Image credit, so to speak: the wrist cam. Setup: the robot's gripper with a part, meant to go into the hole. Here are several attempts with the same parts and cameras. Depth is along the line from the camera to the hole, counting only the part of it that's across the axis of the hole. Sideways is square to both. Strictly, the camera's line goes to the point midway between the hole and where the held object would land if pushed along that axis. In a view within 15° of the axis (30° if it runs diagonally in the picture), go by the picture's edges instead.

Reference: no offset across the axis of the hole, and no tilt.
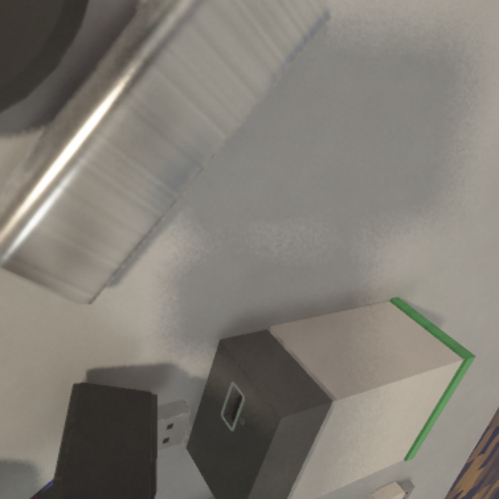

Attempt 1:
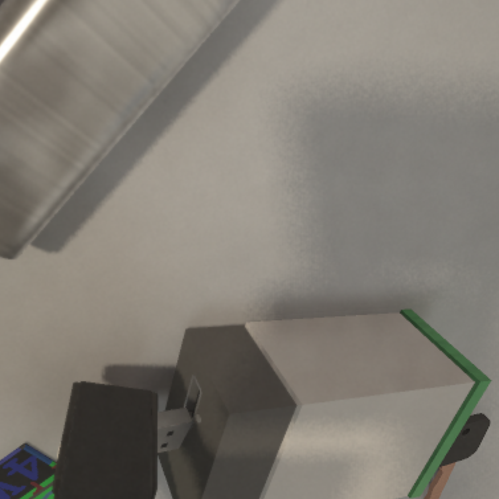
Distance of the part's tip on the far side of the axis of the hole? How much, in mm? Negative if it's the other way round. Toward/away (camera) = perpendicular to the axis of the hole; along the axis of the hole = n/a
7
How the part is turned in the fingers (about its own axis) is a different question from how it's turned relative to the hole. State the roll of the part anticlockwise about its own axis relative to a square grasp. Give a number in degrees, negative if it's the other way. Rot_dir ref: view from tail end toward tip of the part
-7
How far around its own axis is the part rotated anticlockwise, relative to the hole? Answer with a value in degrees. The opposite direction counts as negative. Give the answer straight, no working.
-8
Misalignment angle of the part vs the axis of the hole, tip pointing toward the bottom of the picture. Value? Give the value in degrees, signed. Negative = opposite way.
-2
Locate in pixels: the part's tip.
(183, 427)
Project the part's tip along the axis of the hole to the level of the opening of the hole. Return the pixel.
(185, 427)
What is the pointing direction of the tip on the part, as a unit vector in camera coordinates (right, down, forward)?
[0.89, 0.03, 0.46]

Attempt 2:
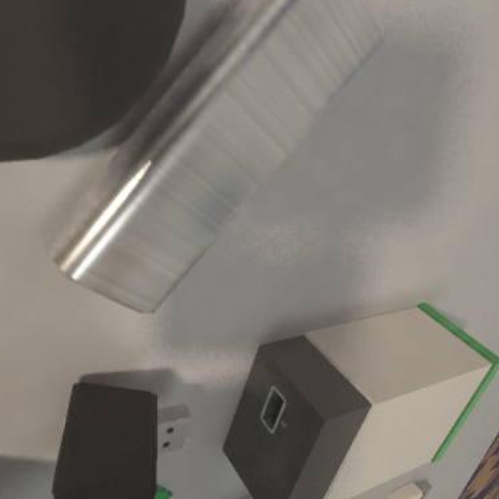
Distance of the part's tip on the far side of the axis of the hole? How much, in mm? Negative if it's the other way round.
-1
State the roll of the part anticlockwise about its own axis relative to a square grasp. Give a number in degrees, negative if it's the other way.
0
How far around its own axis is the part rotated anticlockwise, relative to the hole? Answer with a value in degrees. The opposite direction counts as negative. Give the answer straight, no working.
0
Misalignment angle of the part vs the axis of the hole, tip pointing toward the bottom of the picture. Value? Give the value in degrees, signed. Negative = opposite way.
4
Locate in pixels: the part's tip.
(184, 426)
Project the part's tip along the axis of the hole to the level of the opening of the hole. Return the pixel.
(272, 399)
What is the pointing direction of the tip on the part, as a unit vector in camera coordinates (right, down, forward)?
[0.91, -0.02, 0.42]
